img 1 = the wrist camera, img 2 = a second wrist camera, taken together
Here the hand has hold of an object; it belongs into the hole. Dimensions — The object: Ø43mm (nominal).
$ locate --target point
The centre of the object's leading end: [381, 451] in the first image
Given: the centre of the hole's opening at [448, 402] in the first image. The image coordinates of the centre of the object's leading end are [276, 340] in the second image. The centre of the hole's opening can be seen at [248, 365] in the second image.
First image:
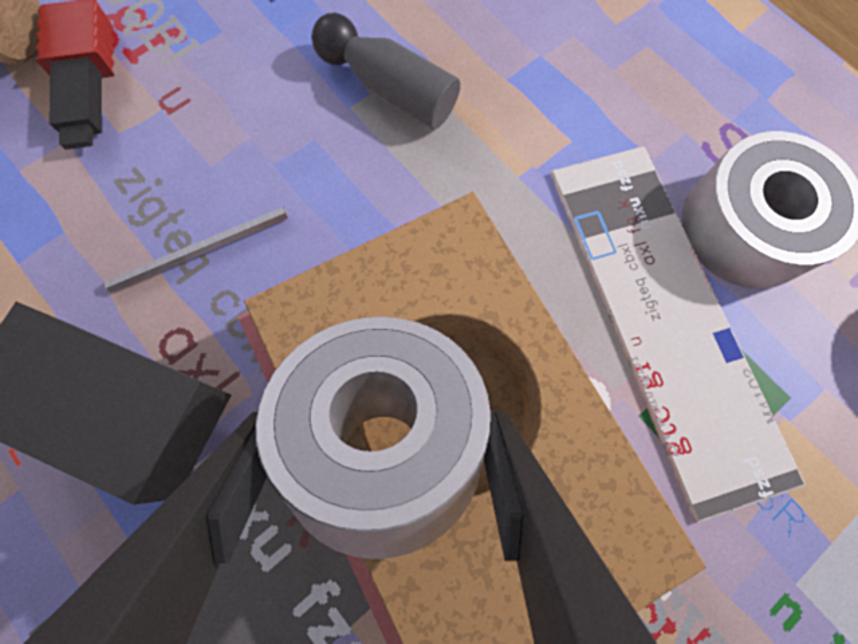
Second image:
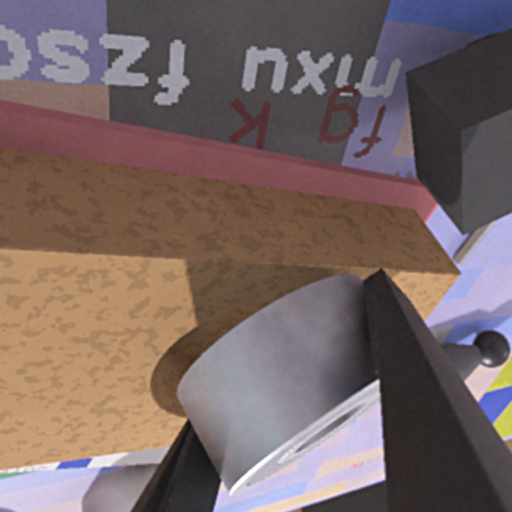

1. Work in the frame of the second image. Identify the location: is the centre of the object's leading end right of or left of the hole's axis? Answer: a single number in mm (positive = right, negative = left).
7.3
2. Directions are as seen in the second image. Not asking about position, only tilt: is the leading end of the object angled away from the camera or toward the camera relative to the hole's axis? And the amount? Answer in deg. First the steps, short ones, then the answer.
If it were straight, the object would be seen about 57° from end-on
It's seen about 75° from end-on
Its back end leans 75 - 57 = 18° away from the camera, so its leading end points toward the camera
Answer: Toward, 18°
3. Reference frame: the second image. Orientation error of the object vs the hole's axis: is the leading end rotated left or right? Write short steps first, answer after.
Leading end at [276, 340]
20 mm back along its center line: [330, 426]
If it were straight, that would be at [310, 427]
The difference has a component of 21.2 px right
At about 5.45 px/mm, that's 21.2 / 5.45 = 3.9 mm
Its back end leans asin(3.9 / 20) = 11° that way, so its leading end points left
Answer: Left
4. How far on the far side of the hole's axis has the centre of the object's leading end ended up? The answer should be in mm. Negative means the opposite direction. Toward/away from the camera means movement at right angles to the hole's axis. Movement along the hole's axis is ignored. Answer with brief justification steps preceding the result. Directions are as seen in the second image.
Leading end at [276, 340], hole at [248, 365]
Gap along the axis ≈ 7.5 mm
Pushed straight in, it lands at [265, 312]
Its miss has a component of 43.8 px toward the camera
Scale that way ≈ 2.51 px/mm
Offset = 43.8 / 2.51 = 17.5 mm
Answer: -17.5
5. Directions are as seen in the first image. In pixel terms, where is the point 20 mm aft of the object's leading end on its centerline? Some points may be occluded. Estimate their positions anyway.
[373, 410]
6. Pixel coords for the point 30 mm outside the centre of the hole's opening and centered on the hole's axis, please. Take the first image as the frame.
[458, 382]
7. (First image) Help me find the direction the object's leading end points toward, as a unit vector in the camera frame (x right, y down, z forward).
[0.01, 0.59, 0.81]
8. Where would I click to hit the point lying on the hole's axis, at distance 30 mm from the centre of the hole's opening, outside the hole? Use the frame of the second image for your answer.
[289, 489]
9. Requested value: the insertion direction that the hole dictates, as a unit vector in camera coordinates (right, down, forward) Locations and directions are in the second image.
[-0.38, -0.68, 0.63]
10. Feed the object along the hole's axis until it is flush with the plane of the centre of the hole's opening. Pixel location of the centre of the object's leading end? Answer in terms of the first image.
[384, 452]
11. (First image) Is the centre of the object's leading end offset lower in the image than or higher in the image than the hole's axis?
Lower
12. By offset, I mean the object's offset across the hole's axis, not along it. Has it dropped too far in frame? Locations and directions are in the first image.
Yes
